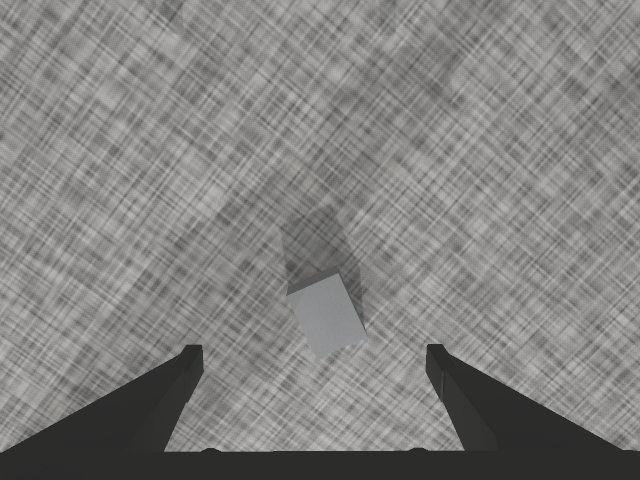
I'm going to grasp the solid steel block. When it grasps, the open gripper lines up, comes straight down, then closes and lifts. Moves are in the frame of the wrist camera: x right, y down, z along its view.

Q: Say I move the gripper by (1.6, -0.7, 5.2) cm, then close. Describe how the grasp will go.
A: It's held firmly, and lifts cleanly.
